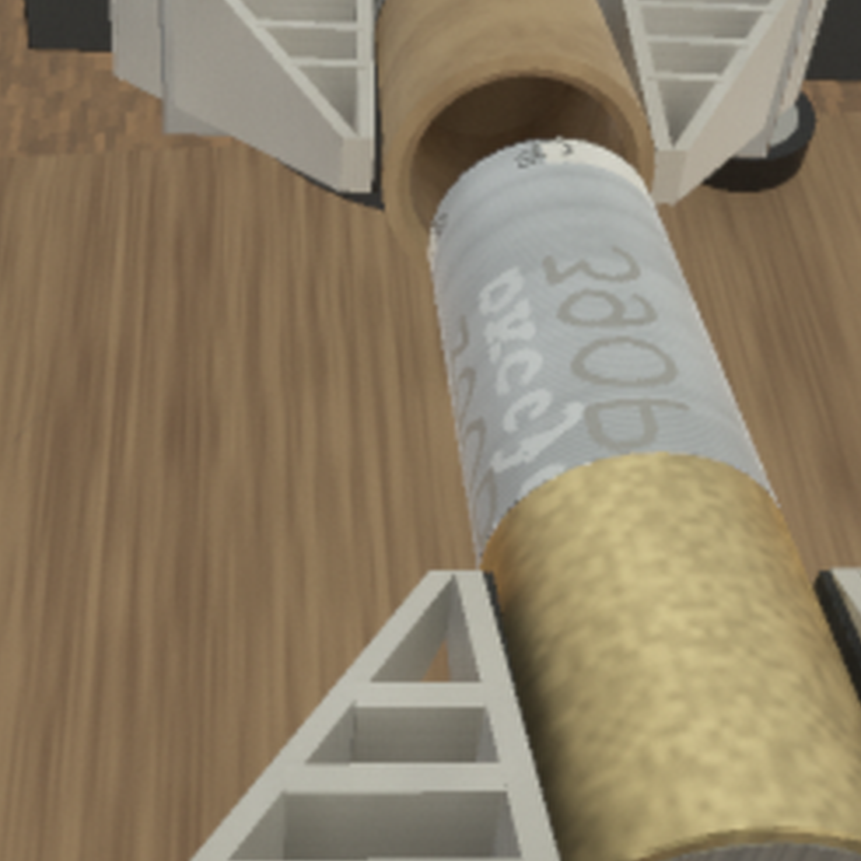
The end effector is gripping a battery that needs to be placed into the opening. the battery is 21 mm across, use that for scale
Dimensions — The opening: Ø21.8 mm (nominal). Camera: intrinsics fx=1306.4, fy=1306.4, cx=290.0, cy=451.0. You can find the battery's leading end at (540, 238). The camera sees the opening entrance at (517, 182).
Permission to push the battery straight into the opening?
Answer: No. Shift the battery 1 mm left. Then guide it straight in.
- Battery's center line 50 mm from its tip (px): (655, 652)
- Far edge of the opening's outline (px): (538, 270)
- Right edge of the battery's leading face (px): (652, 207)
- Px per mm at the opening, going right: 10.1
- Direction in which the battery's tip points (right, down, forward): [-0.01, -0.66, 0.75]
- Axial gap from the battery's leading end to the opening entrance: 12 mm
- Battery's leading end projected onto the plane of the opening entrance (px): (525, 177)
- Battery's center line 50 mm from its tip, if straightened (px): (639, 644)
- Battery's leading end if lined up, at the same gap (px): (532, 244)
